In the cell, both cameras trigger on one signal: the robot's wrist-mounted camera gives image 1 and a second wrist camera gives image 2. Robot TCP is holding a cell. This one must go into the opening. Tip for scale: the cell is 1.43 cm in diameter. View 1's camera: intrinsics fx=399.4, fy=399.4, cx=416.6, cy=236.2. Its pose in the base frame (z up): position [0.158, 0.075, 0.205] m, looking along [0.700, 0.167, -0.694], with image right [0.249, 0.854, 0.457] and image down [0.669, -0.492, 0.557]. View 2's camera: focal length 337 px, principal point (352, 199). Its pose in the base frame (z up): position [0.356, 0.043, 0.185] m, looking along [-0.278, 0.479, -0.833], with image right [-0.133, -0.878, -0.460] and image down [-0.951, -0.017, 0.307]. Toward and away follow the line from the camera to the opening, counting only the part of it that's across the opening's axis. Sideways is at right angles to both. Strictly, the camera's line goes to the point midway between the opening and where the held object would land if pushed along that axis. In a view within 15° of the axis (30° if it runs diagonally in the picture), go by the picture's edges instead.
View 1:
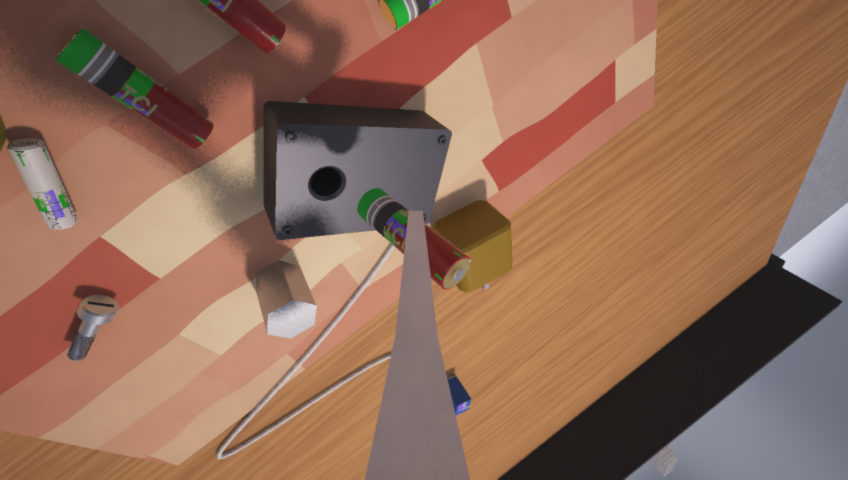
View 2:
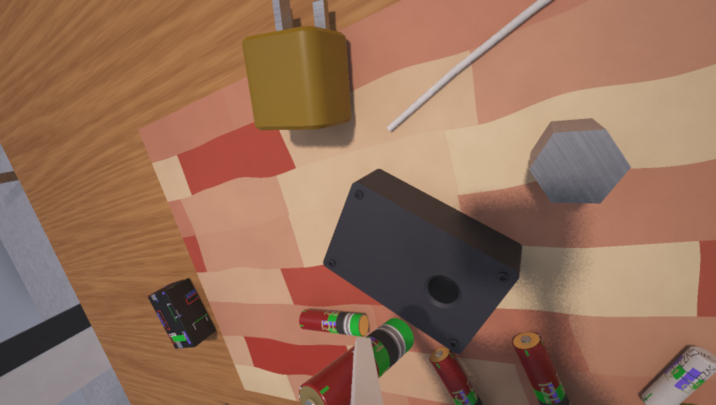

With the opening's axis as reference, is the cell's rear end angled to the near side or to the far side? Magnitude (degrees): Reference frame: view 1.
Far side, 10°
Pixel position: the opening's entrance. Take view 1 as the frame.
(327, 183)
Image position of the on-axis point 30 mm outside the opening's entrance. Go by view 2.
(424, 331)
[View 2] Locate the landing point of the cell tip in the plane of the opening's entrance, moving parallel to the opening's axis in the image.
(421, 293)
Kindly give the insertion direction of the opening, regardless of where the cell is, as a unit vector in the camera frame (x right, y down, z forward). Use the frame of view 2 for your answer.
[0.46, -0.31, 0.83]
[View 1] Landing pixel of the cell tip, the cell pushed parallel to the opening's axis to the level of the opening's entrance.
(345, 169)
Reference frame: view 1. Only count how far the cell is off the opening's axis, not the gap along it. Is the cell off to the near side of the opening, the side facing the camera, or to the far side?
near
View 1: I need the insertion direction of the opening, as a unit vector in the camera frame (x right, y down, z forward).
[-0.46, -0.56, 0.69]
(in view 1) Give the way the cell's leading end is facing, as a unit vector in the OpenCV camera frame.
[-0.66, -0.53, 0.54]
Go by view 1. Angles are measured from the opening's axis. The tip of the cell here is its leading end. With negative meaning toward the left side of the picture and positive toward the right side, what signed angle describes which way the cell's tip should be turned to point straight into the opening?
+11°
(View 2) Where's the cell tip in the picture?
(399, 333)
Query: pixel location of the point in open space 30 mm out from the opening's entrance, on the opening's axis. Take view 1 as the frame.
(349, 217)
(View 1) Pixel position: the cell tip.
(371, 203)
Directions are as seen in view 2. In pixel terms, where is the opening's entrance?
(442, 292)
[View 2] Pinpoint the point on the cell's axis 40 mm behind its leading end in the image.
(334, 387)
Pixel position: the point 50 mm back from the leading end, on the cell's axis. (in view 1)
(456, 273)
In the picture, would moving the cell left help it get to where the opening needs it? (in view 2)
No
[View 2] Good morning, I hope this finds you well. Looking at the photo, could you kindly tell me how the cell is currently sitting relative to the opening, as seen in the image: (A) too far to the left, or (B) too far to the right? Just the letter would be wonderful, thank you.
A
